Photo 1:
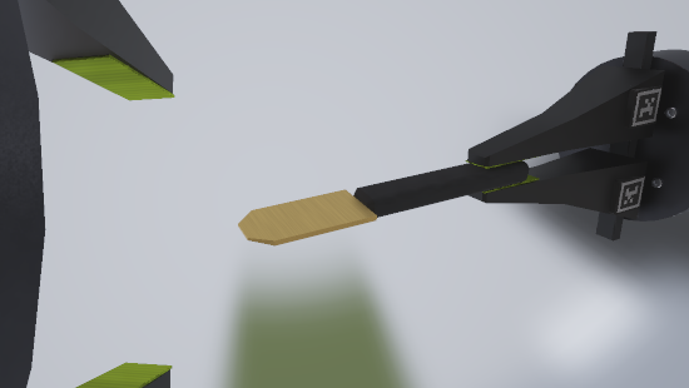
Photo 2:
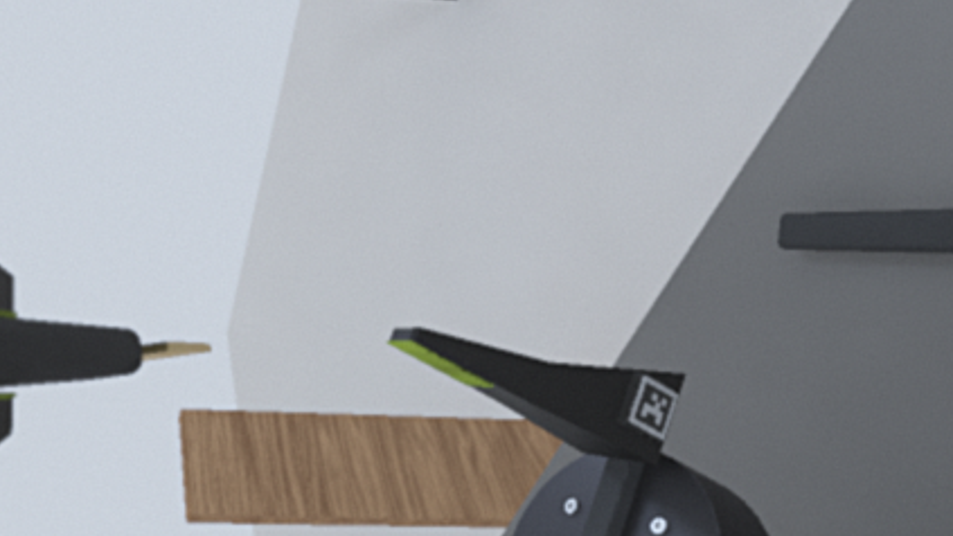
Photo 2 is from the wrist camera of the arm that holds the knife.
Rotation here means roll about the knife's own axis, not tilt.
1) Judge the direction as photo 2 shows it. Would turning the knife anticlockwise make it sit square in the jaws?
no

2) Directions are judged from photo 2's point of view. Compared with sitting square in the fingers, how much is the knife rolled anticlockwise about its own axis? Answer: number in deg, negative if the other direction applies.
8

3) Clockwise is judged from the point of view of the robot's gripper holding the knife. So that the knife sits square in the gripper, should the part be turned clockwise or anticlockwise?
clockwise

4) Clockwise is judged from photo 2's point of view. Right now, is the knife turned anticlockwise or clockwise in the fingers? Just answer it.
anticlockwise
